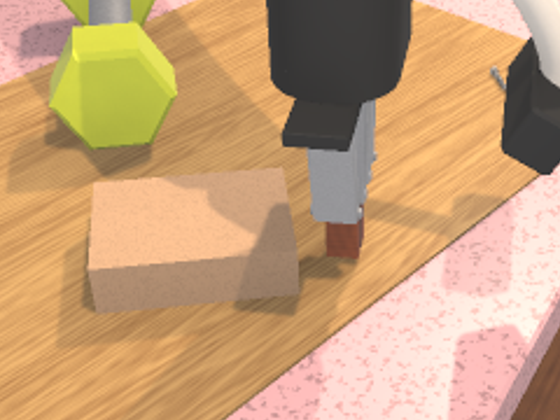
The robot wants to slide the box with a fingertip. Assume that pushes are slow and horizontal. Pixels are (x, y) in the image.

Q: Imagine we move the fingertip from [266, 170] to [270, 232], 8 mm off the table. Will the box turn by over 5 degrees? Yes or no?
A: Yes
